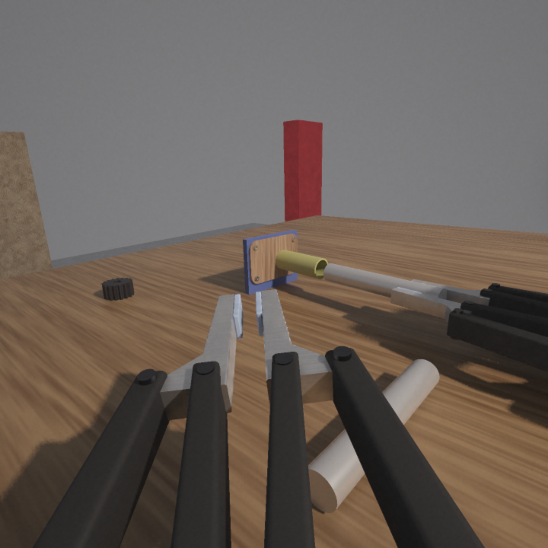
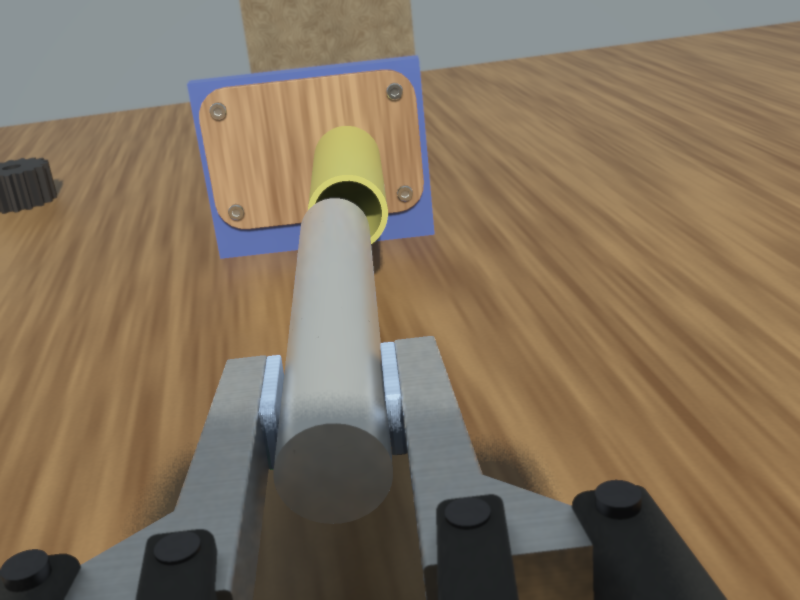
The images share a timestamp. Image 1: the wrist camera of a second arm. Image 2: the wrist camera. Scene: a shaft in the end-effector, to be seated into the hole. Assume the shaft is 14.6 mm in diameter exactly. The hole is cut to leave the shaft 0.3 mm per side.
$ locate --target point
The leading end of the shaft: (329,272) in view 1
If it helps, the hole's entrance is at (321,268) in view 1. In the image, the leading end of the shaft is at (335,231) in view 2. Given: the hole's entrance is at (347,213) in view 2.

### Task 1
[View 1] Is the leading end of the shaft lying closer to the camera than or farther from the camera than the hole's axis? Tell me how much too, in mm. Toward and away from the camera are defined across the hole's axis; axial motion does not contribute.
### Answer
closer, 2.5 mm

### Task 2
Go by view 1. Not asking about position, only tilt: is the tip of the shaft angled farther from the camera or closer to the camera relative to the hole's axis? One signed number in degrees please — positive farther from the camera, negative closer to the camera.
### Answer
0

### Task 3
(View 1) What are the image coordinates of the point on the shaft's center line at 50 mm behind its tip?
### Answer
(385,285)

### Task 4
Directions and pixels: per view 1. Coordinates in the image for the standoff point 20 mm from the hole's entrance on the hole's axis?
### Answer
(341,273)

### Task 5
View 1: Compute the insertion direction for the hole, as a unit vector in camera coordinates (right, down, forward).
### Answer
[-0.67, -0.20, 0.71]

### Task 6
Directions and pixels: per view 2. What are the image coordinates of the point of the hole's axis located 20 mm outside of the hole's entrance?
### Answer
(348,244)

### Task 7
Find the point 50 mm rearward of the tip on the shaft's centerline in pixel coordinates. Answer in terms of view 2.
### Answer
(334,334)

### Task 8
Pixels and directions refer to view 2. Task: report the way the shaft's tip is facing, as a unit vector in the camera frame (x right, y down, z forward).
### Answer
[-0.06, -0.40, 0.91]

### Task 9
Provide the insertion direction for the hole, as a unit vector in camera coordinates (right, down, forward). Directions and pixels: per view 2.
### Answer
[-0.05, -0.40, 0.91]

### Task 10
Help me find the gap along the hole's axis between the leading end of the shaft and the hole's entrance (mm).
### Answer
10.5 mm

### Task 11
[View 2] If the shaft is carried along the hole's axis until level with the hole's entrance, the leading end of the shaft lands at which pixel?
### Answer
(335,215)

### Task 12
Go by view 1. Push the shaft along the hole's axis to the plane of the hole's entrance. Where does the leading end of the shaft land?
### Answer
(319,269)

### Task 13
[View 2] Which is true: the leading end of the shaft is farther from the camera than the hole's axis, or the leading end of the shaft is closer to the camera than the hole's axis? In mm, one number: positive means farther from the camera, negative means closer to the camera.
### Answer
0.5
